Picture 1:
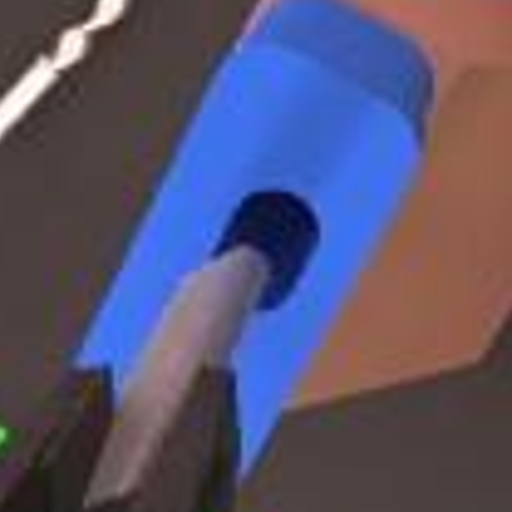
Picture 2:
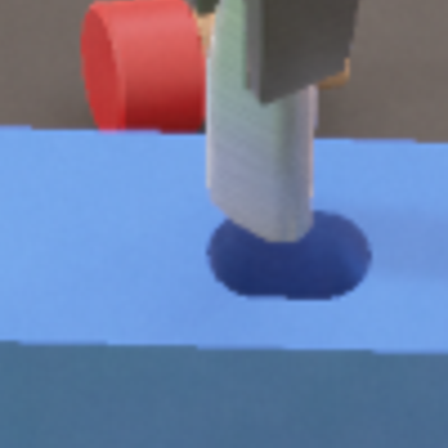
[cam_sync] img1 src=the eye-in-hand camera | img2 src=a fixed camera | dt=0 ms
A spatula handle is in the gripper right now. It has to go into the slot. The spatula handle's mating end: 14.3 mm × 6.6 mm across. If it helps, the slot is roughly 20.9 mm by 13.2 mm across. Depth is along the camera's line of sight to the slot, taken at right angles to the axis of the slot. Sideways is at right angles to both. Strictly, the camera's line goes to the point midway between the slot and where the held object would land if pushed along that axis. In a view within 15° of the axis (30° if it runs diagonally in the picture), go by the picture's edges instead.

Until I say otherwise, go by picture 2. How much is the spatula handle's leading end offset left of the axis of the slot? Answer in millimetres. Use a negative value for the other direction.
3.9
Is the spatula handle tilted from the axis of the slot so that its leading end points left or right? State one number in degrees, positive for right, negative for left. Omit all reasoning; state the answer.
0
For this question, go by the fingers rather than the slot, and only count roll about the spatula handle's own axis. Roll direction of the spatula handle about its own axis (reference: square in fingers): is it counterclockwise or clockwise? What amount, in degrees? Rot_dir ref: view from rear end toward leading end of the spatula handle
Counterclockwise, 29°
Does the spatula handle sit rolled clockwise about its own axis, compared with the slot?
Yes
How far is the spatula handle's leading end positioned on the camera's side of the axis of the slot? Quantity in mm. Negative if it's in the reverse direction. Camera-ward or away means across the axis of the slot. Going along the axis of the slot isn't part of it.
-3.3
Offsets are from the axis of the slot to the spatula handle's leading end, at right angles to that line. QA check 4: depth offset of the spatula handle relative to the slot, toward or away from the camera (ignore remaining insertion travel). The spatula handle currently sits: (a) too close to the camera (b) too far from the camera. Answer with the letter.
b
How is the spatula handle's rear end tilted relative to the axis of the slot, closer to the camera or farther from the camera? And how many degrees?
0°
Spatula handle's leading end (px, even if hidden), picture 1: (229, 269)
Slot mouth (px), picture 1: (264, 251)
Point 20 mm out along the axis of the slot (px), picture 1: (240, 302)
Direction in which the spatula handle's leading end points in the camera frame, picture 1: [0.01, -0.45, 0.89]
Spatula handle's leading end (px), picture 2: (259, 220)
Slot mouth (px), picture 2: (289, 254)
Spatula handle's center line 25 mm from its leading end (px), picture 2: (260, 122)
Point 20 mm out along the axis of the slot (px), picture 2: (291, 177)
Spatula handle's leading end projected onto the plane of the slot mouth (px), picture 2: (259, 231)
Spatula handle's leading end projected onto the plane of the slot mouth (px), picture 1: (233, 262)
